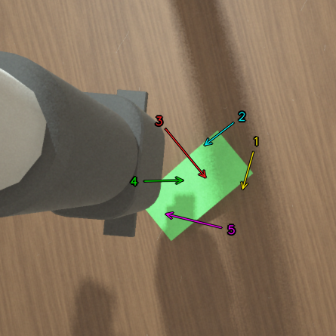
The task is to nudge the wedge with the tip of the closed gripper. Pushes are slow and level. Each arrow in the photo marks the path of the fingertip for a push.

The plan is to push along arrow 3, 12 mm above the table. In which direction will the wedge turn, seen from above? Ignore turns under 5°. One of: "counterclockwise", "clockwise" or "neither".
neither
